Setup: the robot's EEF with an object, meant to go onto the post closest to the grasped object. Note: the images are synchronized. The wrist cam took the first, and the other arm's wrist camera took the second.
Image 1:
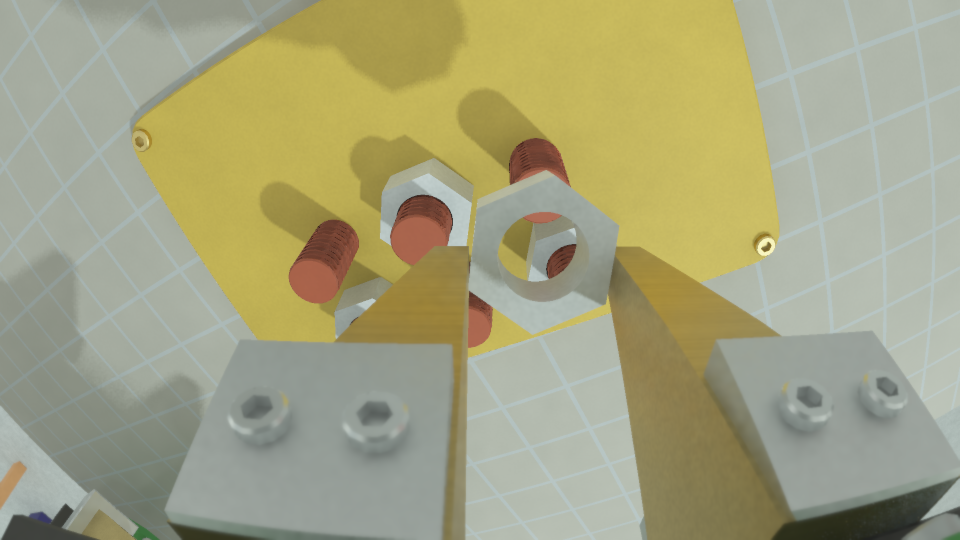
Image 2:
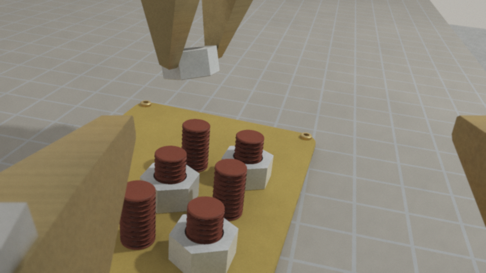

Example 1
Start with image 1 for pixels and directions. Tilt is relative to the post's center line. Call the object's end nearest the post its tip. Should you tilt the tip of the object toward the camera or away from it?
toward
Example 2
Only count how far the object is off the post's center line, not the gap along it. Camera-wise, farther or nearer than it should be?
Nearer
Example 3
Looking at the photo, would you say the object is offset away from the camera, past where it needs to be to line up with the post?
No
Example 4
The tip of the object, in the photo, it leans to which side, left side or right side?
left
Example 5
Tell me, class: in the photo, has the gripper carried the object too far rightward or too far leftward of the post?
It has carried it too far leftward.
